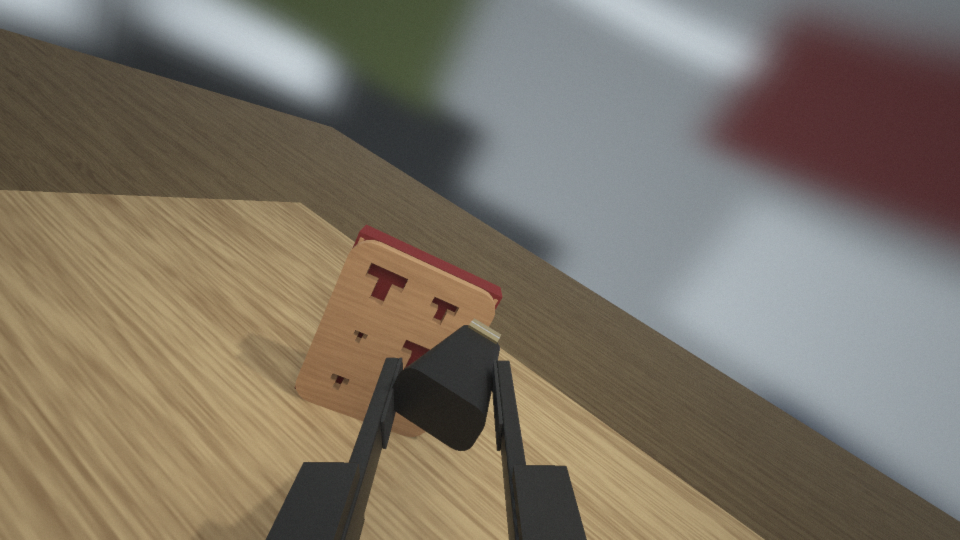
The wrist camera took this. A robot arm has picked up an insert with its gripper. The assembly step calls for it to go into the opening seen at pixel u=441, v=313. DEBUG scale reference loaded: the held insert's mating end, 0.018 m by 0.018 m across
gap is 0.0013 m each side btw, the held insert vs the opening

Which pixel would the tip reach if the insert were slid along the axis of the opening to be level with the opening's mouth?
[478, 291]
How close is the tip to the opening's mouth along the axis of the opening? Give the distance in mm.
63.6 mm
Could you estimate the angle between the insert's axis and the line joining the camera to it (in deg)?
27.7
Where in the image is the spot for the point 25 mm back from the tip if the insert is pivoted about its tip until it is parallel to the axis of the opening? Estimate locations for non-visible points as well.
[482, 363]
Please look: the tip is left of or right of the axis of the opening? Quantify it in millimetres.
26.9 mm right
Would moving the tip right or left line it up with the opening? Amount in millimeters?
26.9 mm left
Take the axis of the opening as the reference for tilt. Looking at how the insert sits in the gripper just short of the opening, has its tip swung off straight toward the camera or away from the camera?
Its tip has swung 7.0° away from the camera.
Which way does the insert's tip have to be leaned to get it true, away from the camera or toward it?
Toward
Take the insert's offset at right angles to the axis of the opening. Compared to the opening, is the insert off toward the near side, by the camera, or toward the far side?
Toward the near side, 18.8 mm.
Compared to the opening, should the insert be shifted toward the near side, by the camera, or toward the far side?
Toward the far side, 18.8 mm.
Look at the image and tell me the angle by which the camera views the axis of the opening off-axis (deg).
28.3
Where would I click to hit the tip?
[481, 338]
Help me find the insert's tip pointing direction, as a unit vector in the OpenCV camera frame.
[0.26, -0.22, 0.94]
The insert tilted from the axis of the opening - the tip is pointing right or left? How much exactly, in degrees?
17.0° right
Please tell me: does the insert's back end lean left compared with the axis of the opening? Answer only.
Yes
